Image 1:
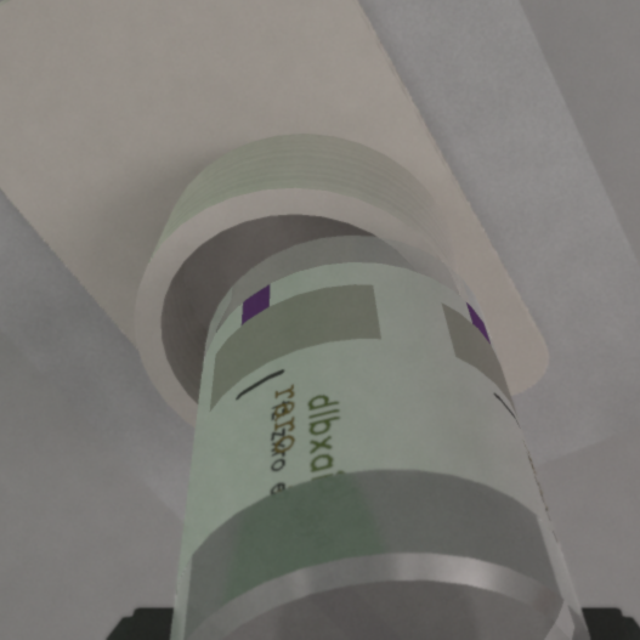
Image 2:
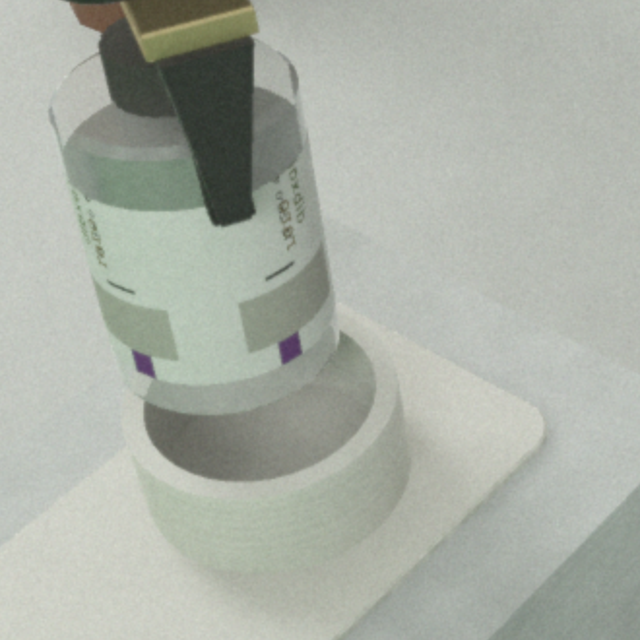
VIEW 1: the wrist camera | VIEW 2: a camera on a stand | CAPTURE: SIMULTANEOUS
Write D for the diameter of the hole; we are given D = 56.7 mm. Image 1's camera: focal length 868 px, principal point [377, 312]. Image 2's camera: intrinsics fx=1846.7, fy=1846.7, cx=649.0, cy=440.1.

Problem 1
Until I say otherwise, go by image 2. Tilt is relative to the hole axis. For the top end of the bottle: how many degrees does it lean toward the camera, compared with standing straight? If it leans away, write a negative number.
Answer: -5.4°

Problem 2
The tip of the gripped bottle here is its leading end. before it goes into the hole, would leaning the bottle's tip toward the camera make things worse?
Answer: yes

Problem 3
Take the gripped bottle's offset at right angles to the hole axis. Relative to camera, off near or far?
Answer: Far

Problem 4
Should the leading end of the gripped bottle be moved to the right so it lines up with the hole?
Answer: yes

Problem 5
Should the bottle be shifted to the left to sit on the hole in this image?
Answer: No

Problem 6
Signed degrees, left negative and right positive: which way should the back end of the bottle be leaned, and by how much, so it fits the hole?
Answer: -2.0°

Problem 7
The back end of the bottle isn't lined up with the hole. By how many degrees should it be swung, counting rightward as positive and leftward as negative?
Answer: -2.0°
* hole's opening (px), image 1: [300, 340]
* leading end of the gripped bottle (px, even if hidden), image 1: [348, 351]
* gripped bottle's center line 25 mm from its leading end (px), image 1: [357, 441]
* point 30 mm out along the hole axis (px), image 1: [288, 436]
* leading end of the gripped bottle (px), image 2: [230, 348]
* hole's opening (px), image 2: [260, 395]
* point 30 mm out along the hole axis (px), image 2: [237, 305]
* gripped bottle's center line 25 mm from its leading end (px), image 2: [211, 265]
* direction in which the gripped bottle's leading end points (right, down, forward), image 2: [0.02, 0.75, 0.66]
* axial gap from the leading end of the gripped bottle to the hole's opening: 8.7 mm
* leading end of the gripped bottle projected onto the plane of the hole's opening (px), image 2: [236, 373]
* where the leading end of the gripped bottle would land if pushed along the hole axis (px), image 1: [349, 327]

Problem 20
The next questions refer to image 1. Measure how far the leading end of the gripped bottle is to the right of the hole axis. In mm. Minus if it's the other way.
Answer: 9.5

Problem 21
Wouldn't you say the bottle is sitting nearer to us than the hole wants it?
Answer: Yes
